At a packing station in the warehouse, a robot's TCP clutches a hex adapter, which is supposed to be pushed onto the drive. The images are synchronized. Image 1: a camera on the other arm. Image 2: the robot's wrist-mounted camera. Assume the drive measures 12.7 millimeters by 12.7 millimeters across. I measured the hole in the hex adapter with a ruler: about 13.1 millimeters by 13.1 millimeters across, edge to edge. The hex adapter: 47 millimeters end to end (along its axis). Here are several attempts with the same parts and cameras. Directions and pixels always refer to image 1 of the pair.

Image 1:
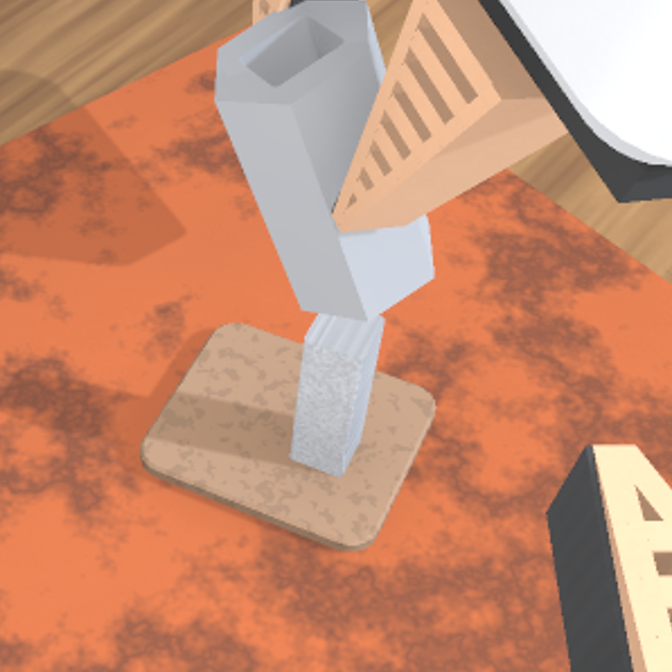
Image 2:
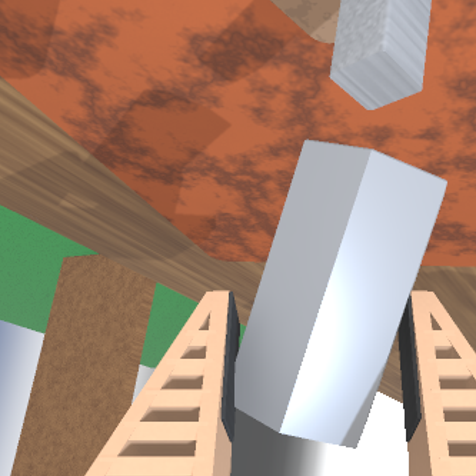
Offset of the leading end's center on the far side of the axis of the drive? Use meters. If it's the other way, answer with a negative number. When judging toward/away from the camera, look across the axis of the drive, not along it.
-0.0014
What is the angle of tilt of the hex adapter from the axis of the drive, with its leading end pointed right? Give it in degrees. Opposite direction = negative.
+22

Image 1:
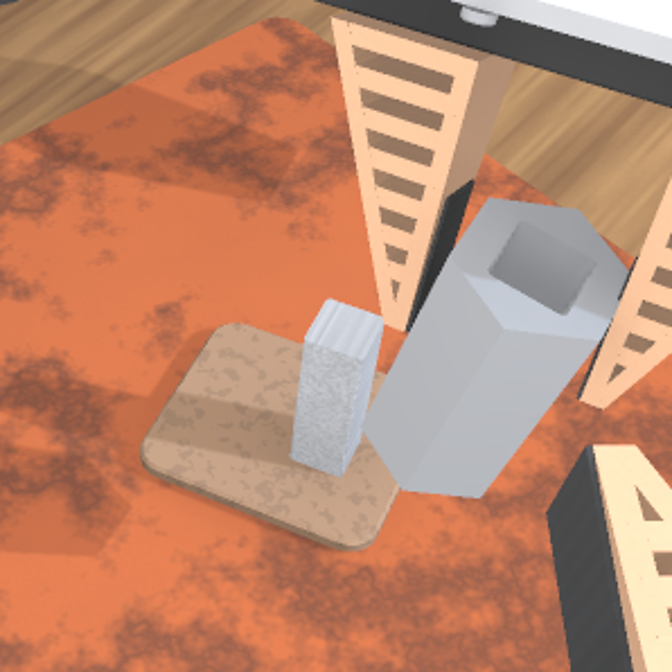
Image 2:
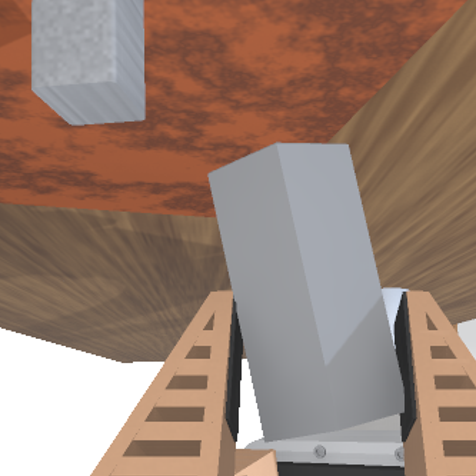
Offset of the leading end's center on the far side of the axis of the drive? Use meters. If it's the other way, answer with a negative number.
-0.0262
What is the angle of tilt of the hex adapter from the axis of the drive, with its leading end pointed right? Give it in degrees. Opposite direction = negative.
-10
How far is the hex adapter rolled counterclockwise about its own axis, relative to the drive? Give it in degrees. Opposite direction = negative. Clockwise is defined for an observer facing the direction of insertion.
-5

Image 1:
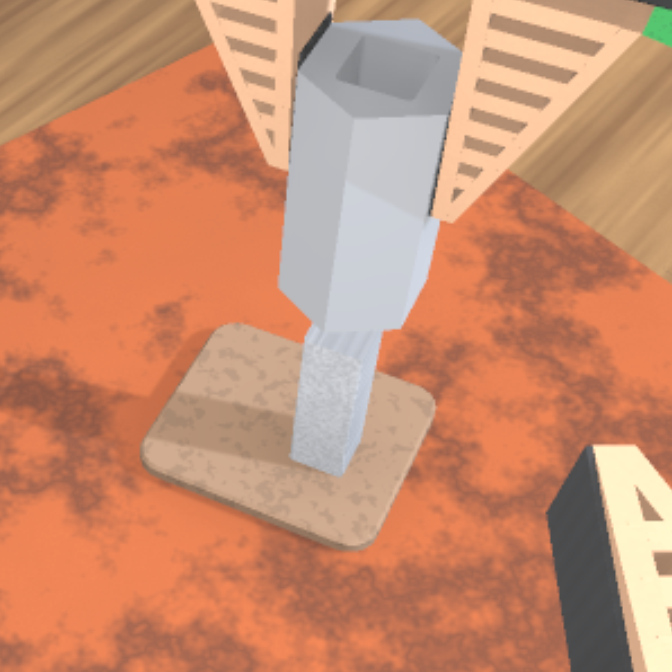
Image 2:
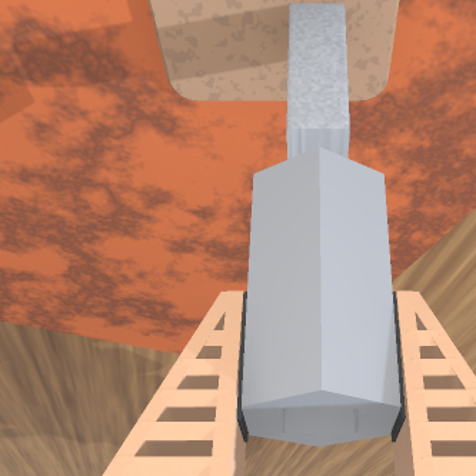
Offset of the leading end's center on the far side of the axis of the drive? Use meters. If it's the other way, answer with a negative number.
0.0000
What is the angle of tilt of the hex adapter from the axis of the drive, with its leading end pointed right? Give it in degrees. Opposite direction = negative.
0
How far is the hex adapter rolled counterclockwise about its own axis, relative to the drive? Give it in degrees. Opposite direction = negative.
0
